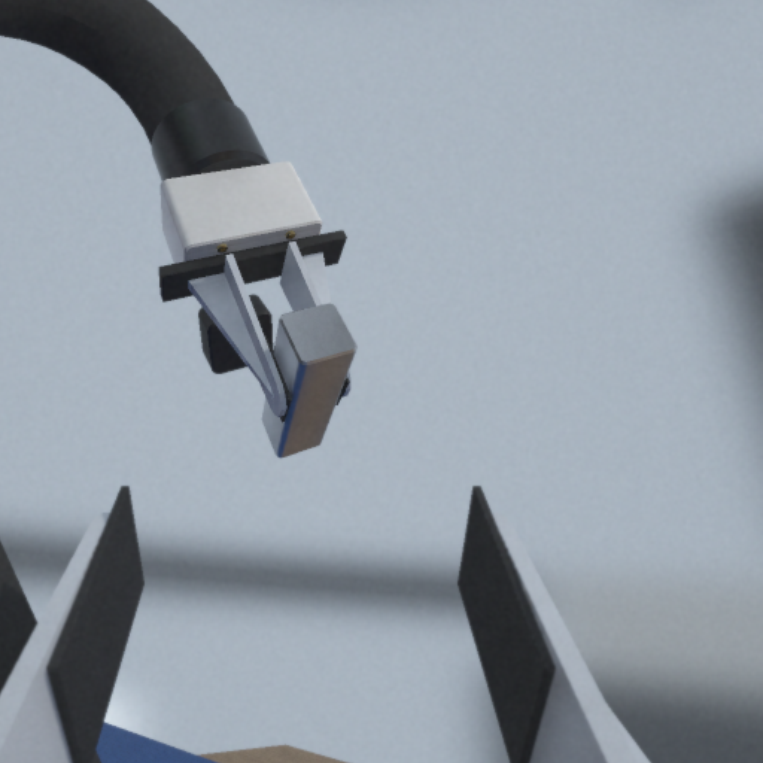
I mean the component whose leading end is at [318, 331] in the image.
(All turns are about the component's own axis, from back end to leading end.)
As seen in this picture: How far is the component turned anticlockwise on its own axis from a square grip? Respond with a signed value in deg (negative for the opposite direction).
0
